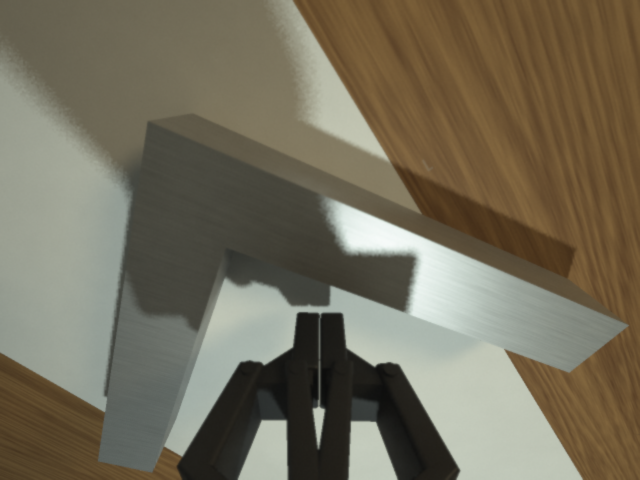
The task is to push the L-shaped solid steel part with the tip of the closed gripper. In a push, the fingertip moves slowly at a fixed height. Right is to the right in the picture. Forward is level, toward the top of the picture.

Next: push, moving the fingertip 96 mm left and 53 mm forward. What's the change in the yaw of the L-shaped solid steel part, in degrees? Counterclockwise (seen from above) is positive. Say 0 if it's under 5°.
0
